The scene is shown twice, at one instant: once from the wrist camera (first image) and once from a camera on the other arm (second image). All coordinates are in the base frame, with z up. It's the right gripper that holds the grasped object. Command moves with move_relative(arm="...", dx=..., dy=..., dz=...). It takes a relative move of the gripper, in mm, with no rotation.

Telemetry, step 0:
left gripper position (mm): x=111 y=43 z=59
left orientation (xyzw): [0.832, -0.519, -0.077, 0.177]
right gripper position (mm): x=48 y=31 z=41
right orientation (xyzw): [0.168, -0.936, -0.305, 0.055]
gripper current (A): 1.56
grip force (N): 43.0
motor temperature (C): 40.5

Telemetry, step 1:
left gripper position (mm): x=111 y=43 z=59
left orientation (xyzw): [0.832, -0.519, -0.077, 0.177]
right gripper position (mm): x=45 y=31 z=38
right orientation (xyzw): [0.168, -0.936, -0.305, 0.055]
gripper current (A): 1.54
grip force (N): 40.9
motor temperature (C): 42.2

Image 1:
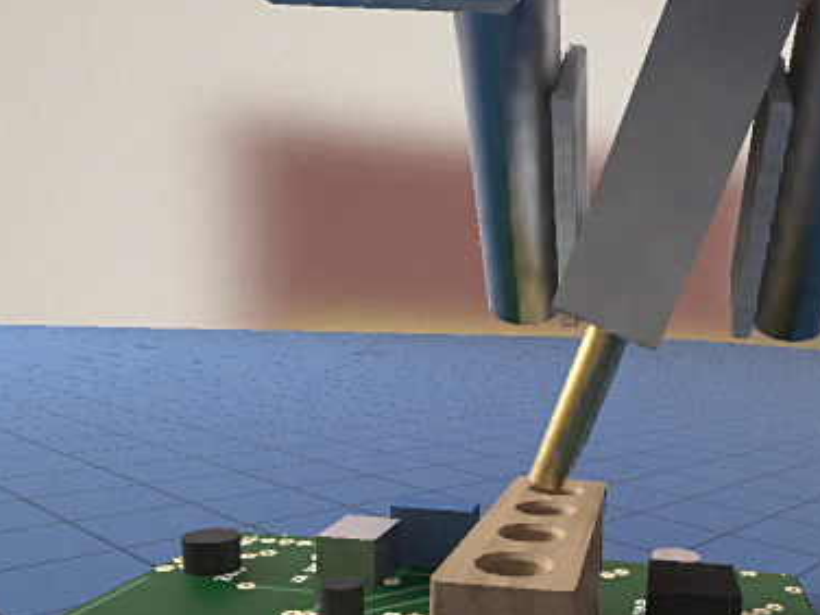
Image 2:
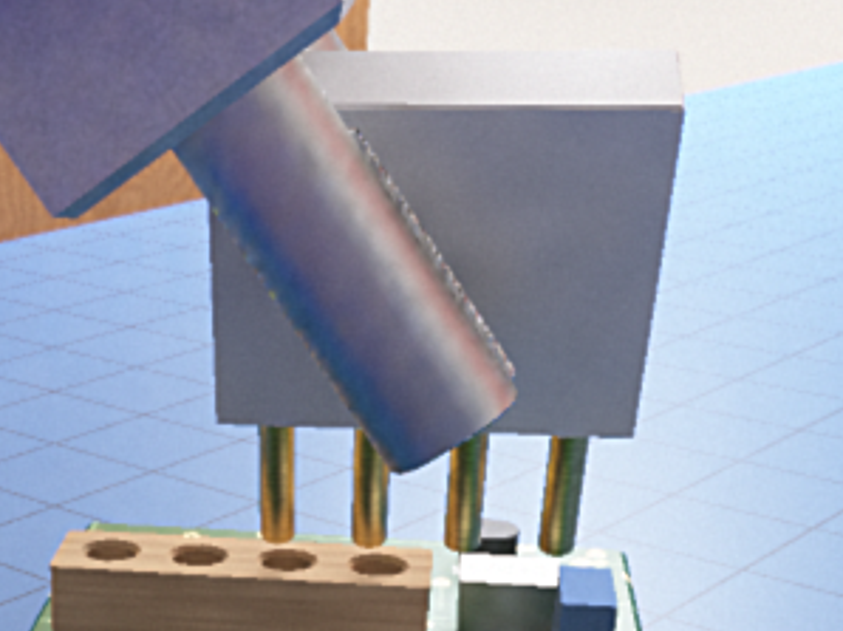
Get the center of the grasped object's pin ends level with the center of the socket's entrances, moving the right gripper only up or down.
move_relative(arm="right", dx=0, dy=0, dz=-3)
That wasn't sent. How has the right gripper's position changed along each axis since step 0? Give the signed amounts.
x=-3 y=0 z=-3
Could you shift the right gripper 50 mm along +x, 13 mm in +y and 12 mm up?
move_relative(arm="right", dx=50, dy=13, dz=12)
